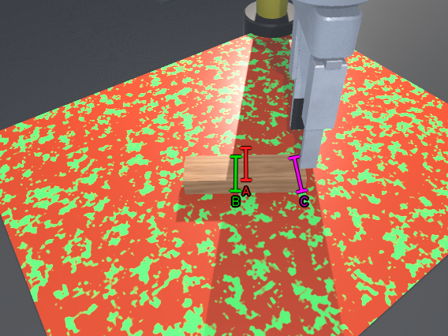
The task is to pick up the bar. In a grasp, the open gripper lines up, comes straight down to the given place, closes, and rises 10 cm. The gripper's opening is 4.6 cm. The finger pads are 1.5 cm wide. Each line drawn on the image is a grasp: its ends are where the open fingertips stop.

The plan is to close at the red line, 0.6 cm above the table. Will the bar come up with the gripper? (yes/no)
no
